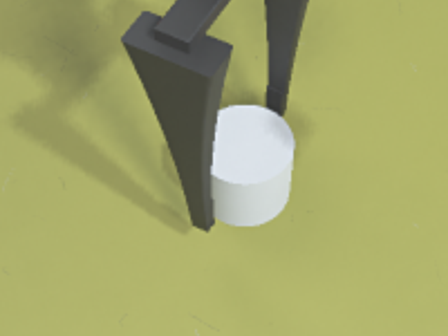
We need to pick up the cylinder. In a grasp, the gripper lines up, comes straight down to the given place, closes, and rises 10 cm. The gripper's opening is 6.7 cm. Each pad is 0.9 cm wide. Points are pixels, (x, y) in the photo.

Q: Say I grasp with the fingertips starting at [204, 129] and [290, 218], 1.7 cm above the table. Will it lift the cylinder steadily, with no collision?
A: Yes
